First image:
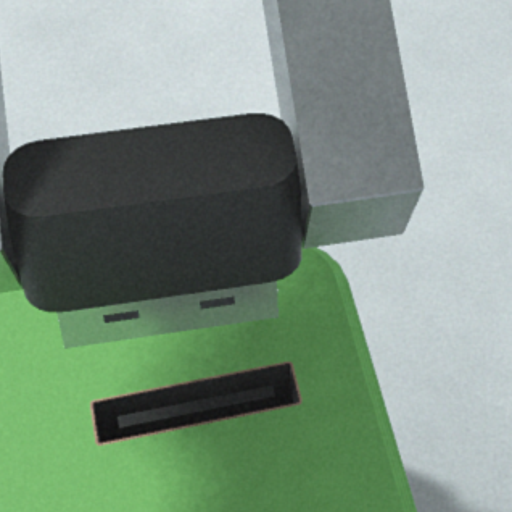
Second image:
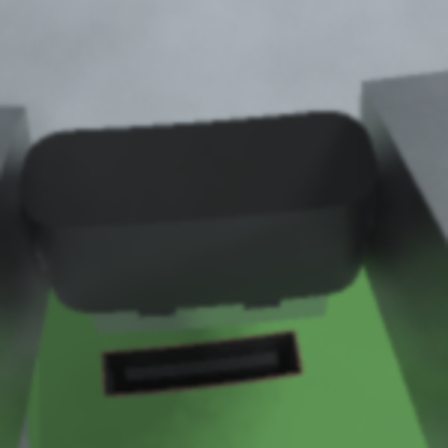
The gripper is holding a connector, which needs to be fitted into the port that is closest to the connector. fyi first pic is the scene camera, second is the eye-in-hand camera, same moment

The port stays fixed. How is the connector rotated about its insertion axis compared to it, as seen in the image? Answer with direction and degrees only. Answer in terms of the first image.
clockwise 3 degrees
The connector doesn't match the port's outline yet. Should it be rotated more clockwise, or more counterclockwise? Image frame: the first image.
It should be rotated more counterclockwise.
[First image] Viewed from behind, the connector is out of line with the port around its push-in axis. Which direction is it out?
Clockwise
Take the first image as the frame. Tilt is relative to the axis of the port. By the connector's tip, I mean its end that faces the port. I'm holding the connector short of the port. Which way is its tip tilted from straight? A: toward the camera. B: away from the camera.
B
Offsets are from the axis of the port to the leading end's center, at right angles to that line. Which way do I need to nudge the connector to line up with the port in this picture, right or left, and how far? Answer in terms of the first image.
Right, 1.7 mm
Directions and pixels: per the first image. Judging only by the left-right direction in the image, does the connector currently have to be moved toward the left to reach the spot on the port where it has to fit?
No
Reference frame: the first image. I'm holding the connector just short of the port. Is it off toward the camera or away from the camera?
It's off toward the camera.
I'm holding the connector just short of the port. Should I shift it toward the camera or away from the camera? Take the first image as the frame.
I should shift it away from the camera.
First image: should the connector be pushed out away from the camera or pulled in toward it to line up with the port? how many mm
pushed out away from the camera, 0.7 mm
